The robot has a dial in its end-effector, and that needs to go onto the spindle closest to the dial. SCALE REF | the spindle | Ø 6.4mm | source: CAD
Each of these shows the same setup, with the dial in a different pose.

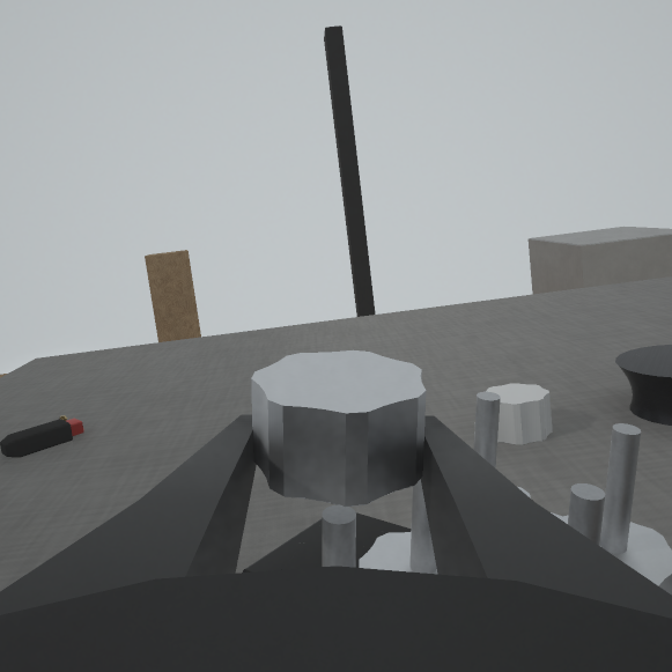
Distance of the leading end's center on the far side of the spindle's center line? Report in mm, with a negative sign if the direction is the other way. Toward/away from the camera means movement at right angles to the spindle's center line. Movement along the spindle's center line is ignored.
0.0
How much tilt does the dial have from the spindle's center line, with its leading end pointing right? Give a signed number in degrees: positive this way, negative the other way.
0.0
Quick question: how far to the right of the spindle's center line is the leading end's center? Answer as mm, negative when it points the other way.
0.0
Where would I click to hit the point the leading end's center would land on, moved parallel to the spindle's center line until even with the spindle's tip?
[339, 514]
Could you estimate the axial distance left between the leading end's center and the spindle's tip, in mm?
10.9 mm

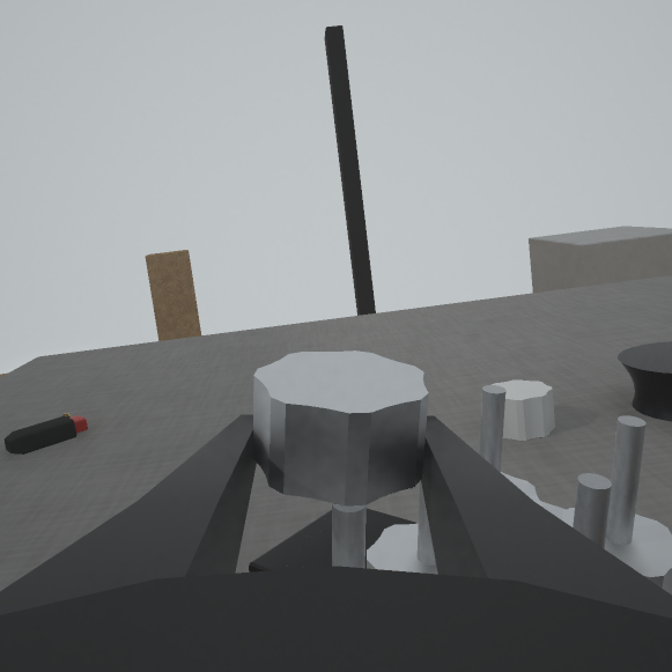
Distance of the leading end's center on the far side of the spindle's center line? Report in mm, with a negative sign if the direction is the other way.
-1.8
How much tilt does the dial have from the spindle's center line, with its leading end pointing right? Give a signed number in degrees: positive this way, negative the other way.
-2.0
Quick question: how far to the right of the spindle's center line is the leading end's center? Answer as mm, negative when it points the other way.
-2.0
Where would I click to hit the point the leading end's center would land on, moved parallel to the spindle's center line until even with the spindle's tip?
[338, 507]
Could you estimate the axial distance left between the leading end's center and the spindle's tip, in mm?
9.6 mm
